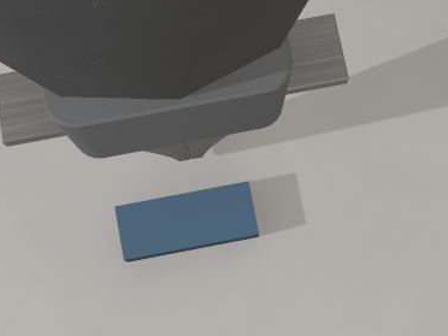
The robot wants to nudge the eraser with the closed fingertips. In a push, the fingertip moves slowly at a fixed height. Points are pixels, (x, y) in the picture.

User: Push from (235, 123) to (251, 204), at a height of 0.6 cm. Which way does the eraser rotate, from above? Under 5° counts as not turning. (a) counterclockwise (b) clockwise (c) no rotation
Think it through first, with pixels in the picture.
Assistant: In the picture, it goes mostly down.
The center of mass is at (187, 222).
The push's line passes right of the center of mass.
Pushing down, right of the center of mass, turns it clockwise.
Answer: b
